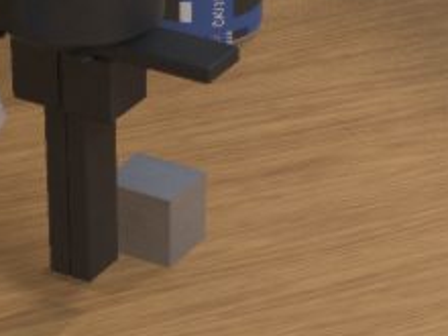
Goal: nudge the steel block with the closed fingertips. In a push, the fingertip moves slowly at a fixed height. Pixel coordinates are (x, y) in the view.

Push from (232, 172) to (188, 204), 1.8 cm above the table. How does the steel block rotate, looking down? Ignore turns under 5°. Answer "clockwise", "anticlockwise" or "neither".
clockwise
